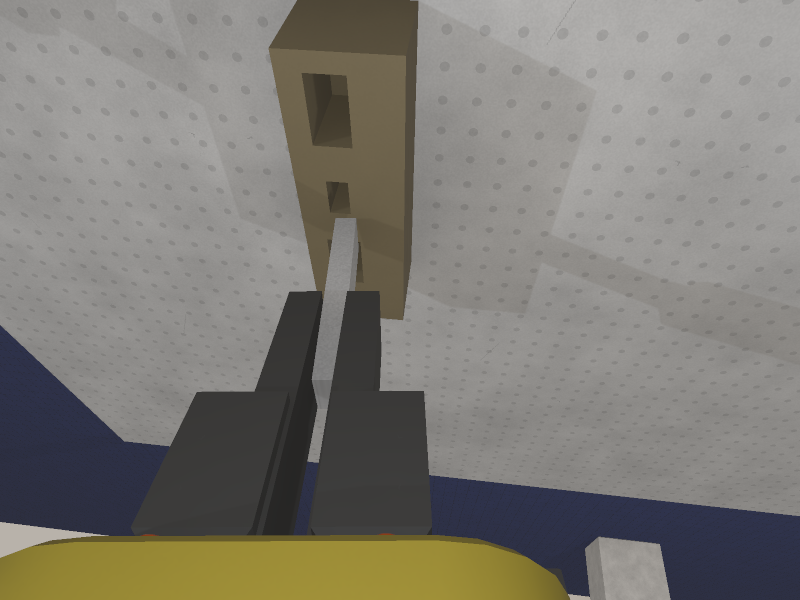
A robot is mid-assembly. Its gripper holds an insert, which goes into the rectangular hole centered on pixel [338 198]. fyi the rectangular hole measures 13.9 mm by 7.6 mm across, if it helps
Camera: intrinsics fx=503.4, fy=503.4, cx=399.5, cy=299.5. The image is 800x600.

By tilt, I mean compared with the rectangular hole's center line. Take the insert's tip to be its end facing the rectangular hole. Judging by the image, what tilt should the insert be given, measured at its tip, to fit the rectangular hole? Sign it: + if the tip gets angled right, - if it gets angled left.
4.8°
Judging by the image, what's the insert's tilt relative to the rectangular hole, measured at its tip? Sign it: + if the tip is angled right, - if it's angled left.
-4.8°
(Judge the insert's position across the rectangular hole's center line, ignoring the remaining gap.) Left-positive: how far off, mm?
-6.2 mm
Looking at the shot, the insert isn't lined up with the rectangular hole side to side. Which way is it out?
Right
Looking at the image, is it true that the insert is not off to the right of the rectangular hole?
No
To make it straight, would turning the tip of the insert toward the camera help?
Yes
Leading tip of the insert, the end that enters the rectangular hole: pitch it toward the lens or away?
Toward the lens
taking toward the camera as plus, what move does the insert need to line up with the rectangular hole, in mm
+11.4 mm
